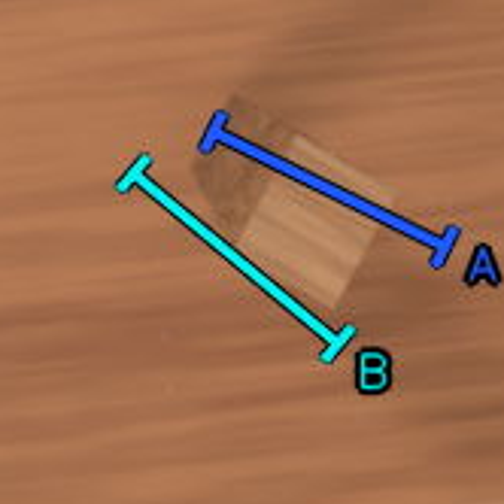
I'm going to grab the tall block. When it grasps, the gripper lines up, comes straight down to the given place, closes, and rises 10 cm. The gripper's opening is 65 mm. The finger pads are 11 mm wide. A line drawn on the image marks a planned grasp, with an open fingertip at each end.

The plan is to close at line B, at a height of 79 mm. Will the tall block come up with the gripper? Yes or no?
No
